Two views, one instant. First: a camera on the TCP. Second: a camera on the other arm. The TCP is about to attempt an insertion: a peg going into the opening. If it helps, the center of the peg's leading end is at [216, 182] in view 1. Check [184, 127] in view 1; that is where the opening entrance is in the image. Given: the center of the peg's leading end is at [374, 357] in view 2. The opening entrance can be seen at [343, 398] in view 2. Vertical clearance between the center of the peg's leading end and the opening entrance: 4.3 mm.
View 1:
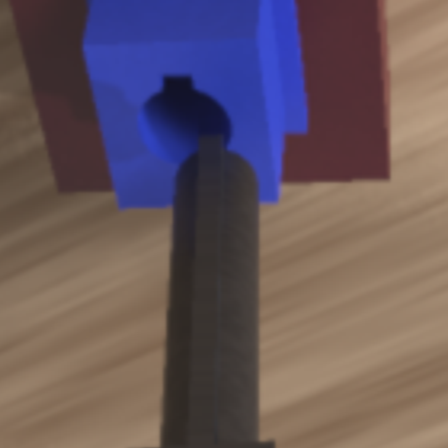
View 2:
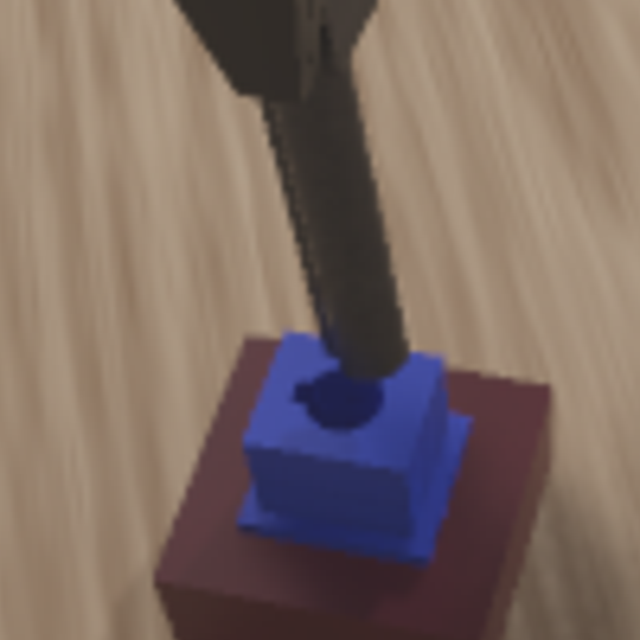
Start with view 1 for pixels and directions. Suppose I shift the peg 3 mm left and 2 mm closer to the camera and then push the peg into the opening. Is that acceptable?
No. Tilt the peg's rear end 2 deg left and 6 deg farther from the camera, pivoting on its tip. Then make that move, and slide it straight in.
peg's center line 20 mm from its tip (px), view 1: [213, 315]
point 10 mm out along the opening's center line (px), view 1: [175, 198]
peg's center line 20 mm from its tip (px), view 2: [342, 219]
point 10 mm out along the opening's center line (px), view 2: [334, 341]
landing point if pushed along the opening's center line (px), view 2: [377, 382]
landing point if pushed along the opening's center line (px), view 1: [220, 152]
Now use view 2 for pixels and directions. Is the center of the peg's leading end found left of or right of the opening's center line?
right
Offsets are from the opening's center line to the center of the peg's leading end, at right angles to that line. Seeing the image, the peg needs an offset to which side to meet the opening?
The left
